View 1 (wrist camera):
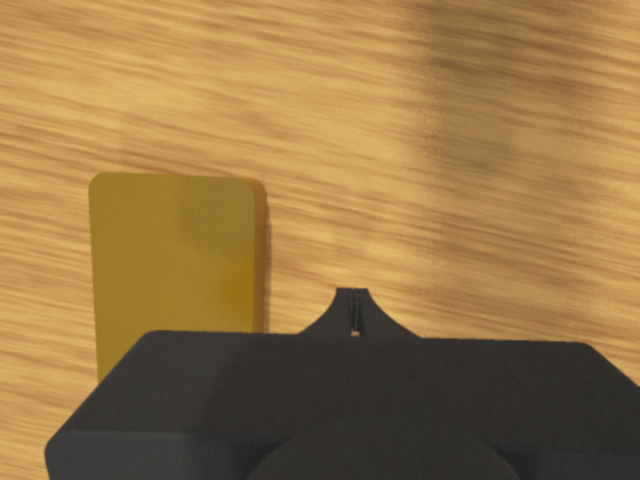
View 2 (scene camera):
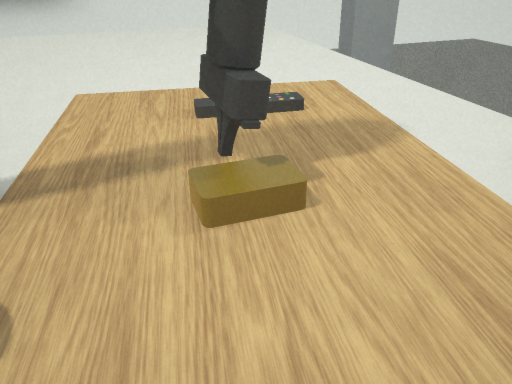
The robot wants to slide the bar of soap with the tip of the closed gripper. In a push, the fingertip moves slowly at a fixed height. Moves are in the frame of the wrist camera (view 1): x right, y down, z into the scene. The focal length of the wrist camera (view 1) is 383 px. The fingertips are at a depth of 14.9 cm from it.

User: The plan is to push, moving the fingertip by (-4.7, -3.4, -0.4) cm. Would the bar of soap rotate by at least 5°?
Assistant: Yes.

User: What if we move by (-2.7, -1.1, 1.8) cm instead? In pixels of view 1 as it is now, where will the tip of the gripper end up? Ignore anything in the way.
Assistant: (285, 269)

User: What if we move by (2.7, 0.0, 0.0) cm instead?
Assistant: (421, 300)

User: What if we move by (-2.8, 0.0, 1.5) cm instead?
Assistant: (283, 294)

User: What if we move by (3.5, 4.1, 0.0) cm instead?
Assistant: (440, 406)

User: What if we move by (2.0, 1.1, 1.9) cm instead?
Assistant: (393, 318)
